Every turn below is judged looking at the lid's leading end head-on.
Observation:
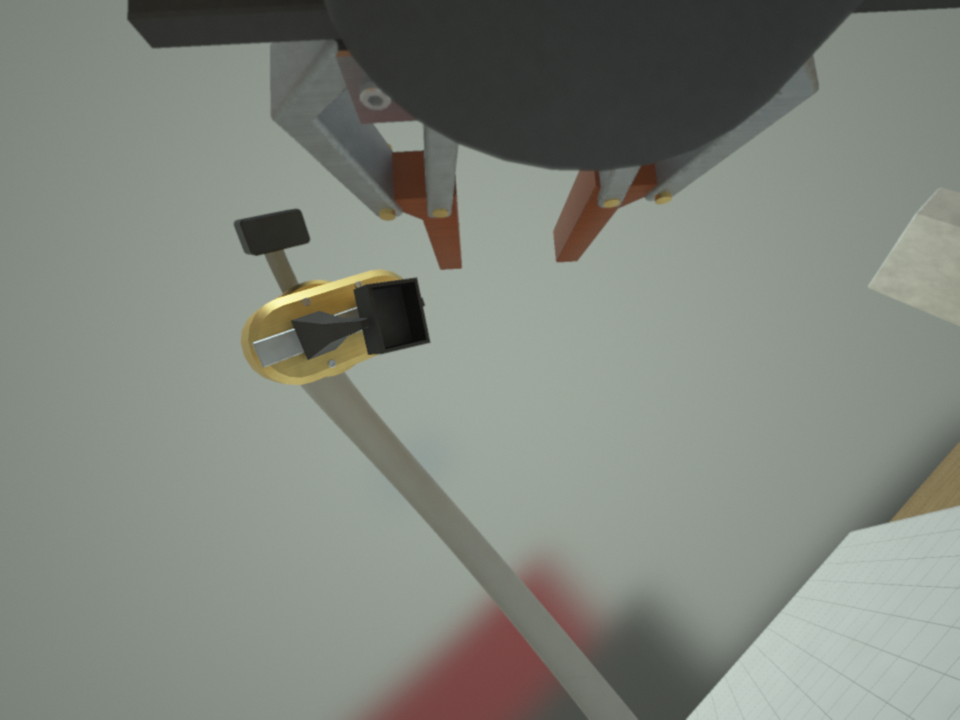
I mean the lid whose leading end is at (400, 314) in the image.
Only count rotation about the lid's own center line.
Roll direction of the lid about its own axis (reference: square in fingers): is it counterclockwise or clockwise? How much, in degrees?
9° clockwise
